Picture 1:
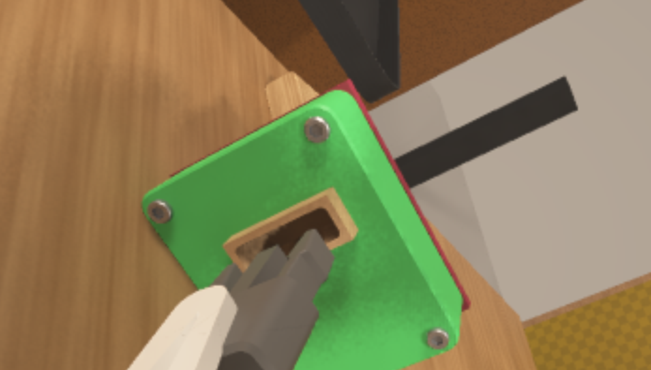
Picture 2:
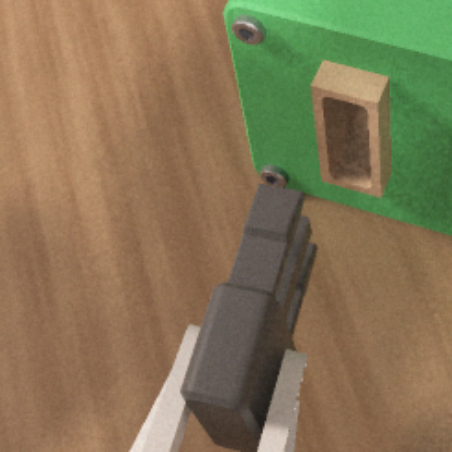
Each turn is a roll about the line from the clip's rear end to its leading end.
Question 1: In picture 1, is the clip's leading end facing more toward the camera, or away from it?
Away
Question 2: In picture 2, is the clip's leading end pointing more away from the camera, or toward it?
Away
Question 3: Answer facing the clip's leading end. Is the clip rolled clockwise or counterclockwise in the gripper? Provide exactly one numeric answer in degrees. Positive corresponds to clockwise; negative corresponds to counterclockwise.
10
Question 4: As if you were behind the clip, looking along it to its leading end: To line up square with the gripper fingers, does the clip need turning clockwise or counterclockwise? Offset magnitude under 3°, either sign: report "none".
Clockwise
